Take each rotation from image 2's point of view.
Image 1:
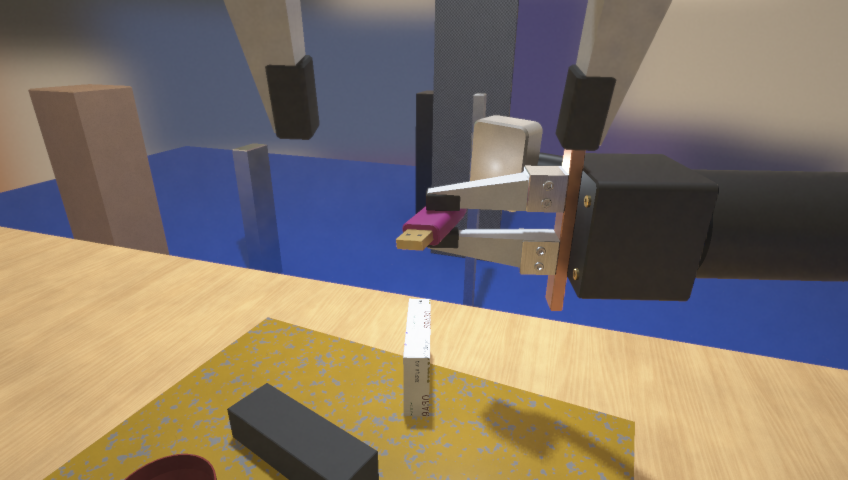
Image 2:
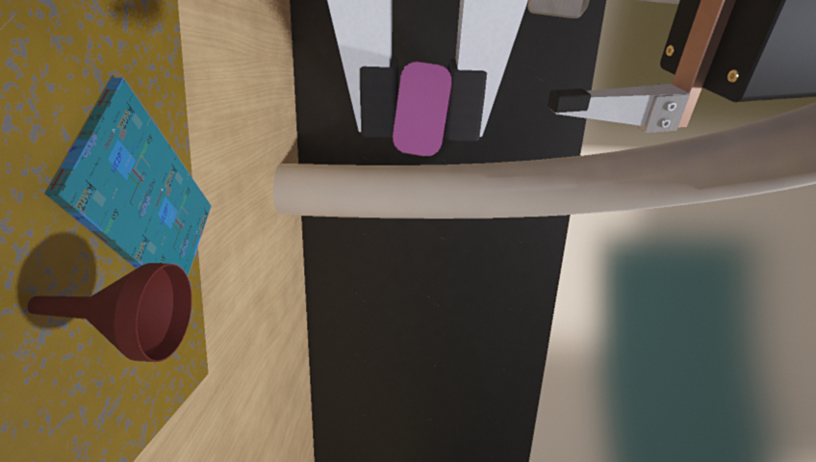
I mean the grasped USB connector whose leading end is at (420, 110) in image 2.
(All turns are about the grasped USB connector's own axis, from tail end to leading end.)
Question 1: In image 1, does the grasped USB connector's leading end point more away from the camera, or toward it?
toward
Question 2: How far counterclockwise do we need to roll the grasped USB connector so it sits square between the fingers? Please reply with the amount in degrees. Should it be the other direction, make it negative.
6
